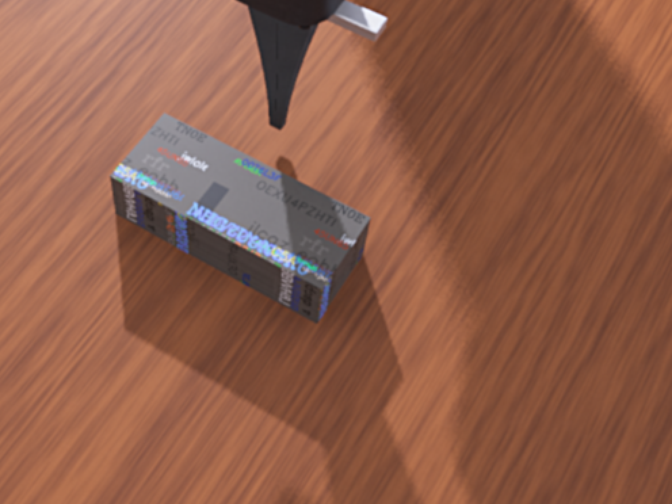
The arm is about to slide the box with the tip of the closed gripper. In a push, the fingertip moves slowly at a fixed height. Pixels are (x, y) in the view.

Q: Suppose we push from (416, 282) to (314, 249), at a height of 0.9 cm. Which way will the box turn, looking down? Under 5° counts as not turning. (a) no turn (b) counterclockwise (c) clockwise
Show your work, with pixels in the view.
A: In the view, it goes mostly left.
The center of mass is at (238, 215). Projected to the push's height, it's at (238, 223).
The push's line passes through the center of mass.
Pushing left, through the center of mass, slides it with almost no turn.
Answer: a
